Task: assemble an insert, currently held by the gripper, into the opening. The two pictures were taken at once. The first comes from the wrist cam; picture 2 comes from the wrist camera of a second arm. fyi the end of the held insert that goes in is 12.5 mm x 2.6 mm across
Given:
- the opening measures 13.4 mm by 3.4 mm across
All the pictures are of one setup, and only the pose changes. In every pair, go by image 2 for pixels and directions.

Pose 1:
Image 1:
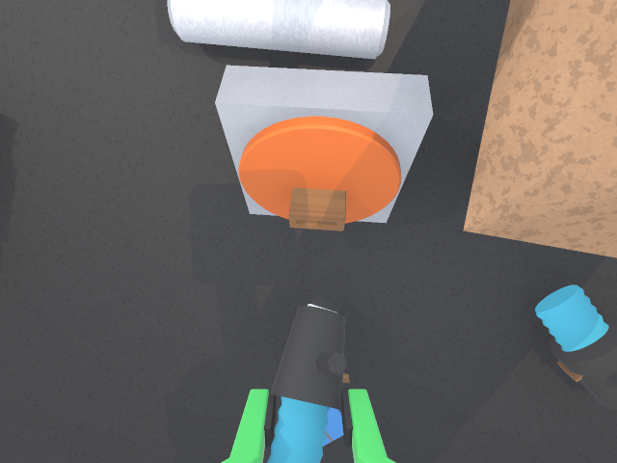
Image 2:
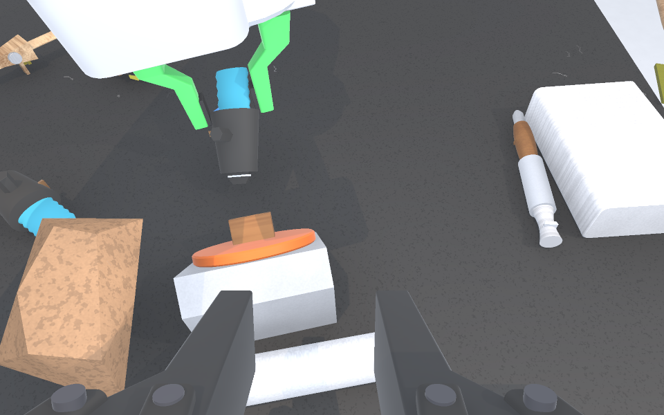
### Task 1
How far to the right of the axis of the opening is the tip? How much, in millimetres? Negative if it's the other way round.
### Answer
-2

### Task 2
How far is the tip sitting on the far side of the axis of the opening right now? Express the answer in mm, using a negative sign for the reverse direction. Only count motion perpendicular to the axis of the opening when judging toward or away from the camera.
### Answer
34

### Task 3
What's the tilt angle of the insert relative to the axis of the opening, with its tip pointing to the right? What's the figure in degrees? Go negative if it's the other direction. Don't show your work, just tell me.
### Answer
-6.9

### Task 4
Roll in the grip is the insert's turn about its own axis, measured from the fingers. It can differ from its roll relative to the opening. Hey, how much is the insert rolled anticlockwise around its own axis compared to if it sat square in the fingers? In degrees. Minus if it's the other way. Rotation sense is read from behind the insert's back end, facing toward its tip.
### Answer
-25.6

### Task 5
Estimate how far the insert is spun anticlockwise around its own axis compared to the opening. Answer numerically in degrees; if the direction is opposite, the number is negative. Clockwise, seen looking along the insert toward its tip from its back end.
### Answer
-25.6

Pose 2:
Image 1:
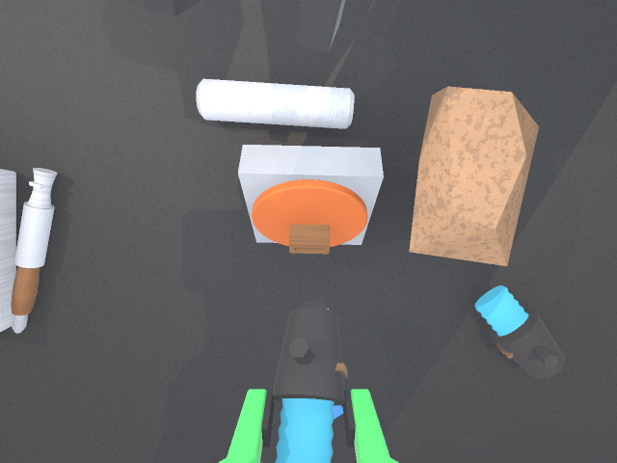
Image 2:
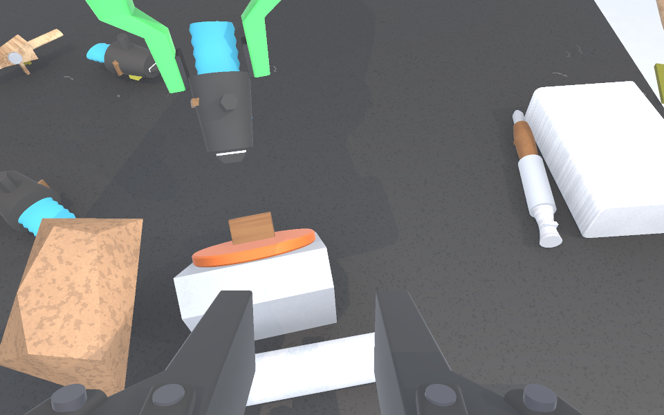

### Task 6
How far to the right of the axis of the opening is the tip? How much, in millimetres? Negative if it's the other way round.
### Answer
-3

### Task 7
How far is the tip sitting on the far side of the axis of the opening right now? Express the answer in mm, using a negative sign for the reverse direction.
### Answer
0

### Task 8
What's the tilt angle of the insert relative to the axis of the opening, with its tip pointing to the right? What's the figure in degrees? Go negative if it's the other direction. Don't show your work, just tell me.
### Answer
-2.6

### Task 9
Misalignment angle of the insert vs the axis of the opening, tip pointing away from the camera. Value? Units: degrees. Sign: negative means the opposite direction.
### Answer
6.3

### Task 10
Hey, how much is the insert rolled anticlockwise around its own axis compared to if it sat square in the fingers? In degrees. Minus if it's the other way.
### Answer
12.6

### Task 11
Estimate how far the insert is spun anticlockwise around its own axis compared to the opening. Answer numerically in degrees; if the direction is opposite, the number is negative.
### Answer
13.5

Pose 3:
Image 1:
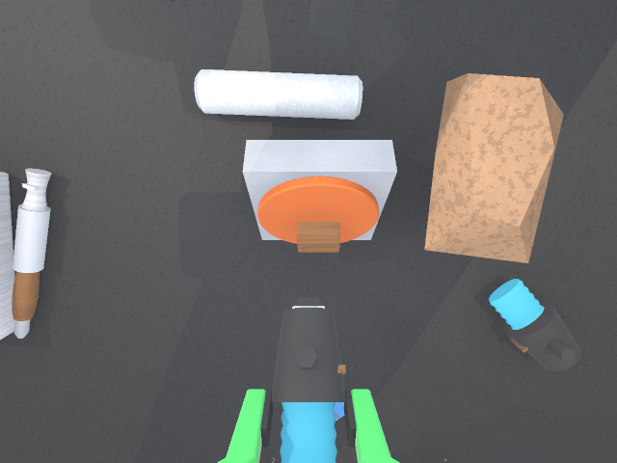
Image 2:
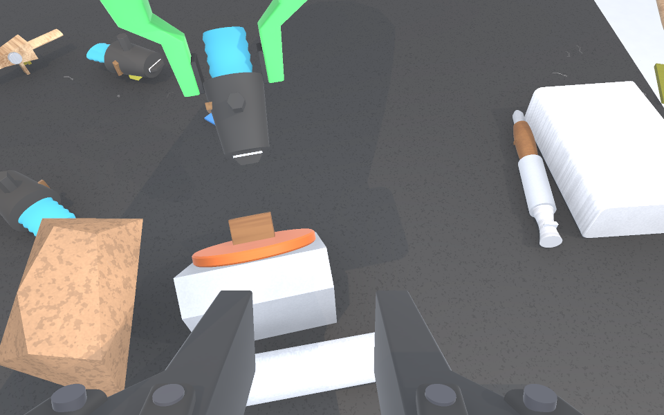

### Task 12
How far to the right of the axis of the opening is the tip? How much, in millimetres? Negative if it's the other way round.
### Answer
4

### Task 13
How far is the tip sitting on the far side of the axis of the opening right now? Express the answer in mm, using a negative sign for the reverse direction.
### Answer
-2

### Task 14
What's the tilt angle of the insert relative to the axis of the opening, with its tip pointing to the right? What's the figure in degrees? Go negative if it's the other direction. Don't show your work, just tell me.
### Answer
0.0

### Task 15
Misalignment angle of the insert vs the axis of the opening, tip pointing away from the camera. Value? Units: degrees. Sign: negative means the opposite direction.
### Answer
0.0

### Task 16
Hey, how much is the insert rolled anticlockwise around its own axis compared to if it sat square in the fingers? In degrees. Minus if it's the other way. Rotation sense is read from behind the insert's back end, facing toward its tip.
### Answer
2.3

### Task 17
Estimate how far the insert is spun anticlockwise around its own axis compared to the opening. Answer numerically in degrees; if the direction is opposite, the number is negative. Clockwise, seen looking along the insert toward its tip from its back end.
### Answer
2.3

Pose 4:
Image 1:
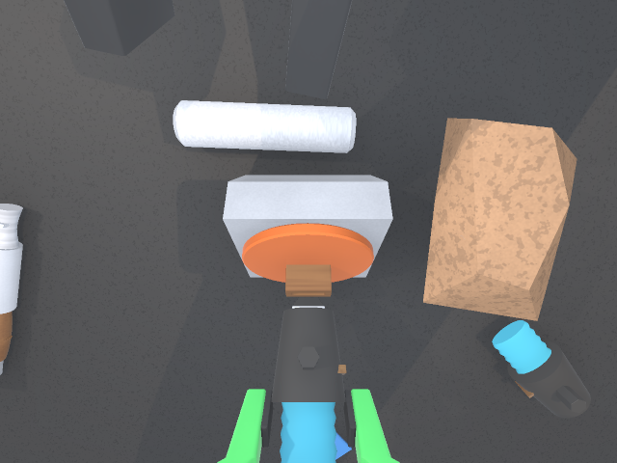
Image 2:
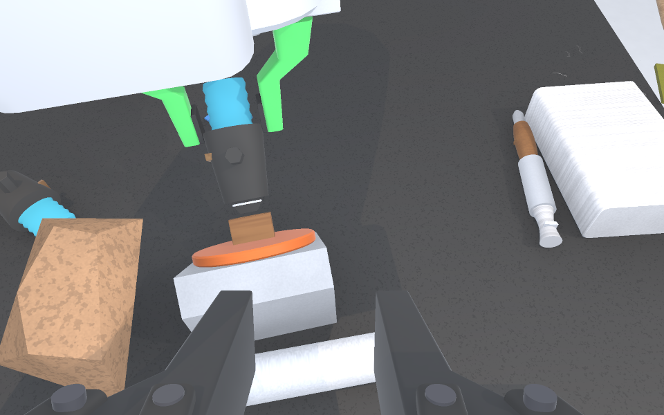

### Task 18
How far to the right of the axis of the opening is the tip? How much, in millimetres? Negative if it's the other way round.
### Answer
0

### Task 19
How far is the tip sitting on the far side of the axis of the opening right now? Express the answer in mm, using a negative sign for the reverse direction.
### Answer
0

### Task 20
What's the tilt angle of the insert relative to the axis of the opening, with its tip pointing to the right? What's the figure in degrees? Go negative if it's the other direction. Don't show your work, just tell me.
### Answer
0.0

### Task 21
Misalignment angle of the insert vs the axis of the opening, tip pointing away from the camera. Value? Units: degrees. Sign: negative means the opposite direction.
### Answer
0.0

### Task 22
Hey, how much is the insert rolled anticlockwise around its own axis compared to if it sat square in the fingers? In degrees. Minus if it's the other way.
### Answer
0.0

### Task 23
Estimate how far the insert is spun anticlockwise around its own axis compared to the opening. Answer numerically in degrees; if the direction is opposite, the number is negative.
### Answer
0.0

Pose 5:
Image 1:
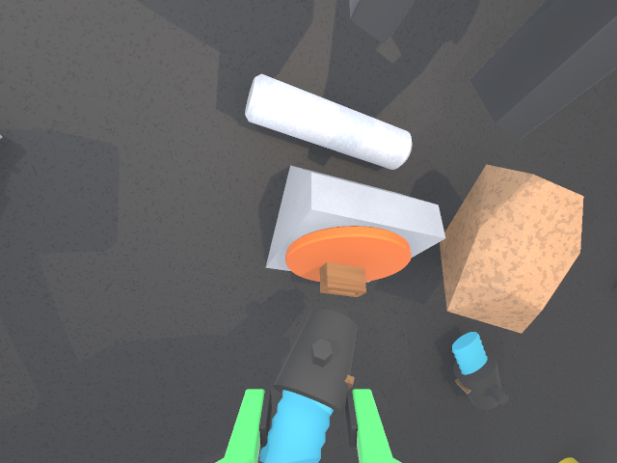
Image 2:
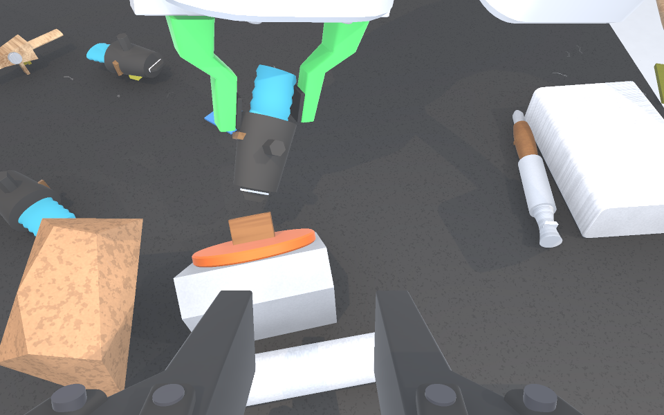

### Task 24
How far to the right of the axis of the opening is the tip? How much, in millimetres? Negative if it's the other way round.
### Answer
3

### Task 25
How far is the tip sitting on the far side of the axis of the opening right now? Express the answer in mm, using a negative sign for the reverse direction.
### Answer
1

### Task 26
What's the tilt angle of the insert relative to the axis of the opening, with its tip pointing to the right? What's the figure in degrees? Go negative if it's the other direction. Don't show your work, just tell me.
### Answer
-21.6

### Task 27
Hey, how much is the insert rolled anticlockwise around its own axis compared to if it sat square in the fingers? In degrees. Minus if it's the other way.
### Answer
-1.8

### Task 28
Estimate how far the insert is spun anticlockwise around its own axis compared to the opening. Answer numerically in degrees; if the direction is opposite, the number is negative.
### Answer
22.1

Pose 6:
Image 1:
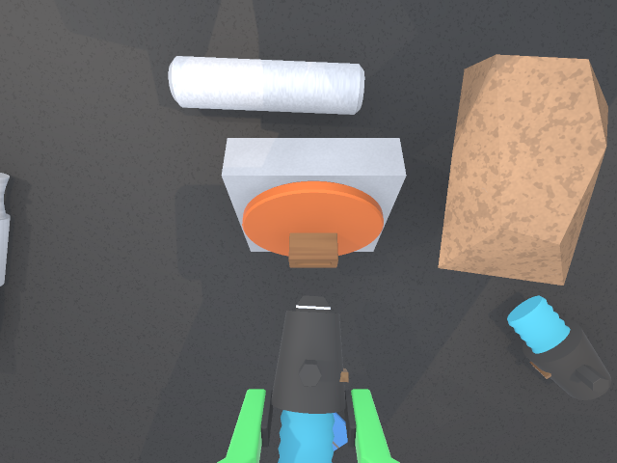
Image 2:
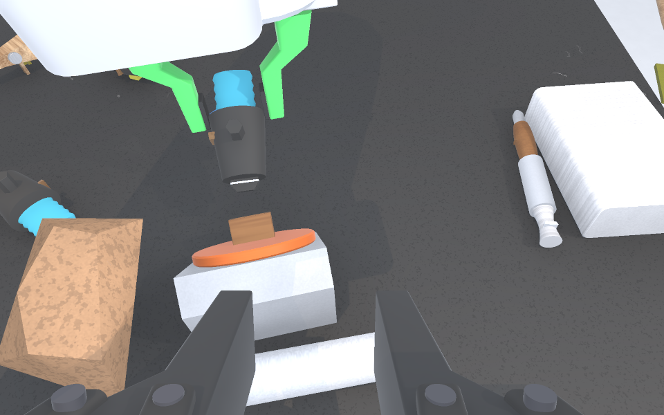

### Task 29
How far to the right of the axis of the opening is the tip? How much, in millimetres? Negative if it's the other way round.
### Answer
0

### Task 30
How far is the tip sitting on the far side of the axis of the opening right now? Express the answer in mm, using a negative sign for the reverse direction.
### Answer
5

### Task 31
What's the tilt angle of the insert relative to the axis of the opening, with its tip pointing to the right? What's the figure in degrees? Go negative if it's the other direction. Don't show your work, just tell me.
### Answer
-4.4

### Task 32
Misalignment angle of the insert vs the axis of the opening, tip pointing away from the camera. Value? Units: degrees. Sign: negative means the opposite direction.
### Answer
-13.7

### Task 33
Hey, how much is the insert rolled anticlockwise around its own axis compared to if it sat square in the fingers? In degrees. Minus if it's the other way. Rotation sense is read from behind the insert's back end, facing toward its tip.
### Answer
0.4

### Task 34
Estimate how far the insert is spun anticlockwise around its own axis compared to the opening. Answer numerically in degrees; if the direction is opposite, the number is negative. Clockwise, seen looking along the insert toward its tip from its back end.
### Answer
0.0
